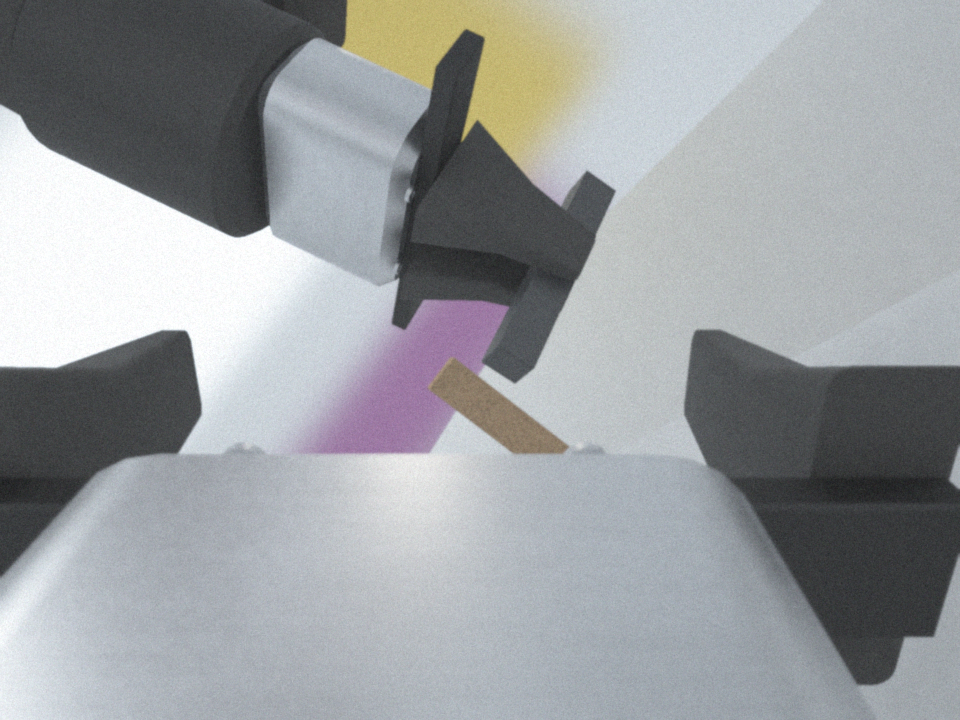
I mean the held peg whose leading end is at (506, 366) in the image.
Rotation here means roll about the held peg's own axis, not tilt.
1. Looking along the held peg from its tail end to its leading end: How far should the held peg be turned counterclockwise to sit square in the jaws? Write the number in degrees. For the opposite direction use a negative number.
-13.3
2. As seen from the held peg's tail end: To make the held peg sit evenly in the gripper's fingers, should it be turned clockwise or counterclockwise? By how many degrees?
13.3 deg clockwise
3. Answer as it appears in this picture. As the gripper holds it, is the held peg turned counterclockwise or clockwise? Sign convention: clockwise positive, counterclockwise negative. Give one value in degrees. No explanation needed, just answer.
+13.3
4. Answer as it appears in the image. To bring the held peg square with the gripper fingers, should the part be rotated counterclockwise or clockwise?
Counterclockwise
